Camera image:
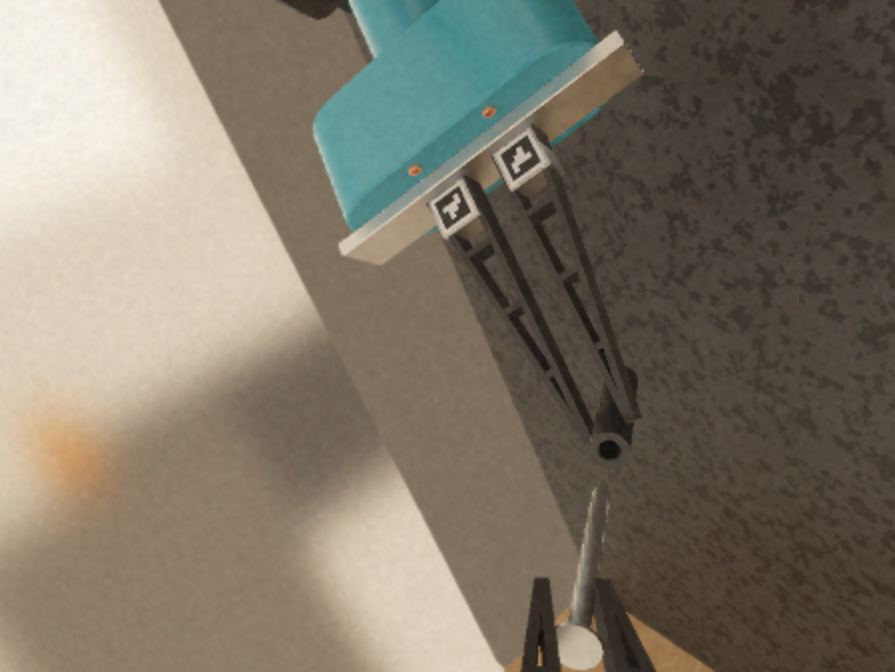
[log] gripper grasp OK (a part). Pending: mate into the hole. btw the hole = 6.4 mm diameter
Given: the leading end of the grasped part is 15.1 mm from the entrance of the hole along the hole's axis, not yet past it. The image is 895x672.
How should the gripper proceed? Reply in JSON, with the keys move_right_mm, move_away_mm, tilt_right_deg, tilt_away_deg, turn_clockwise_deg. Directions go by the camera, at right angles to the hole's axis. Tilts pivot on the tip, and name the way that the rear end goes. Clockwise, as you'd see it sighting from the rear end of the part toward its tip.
{"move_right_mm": 0.2, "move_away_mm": -0.3, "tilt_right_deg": 0, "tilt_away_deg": 0, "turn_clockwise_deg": 0}
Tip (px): [603, 480]
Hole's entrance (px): [609, 450]
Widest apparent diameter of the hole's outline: 22 px
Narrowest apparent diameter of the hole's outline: 19 px
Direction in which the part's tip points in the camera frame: [0.26, -0.27, 0.93]
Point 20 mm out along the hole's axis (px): [602, 489]
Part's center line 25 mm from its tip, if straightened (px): [593, 538]
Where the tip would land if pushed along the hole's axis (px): [608, 451]
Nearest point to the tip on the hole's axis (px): [604, 479]
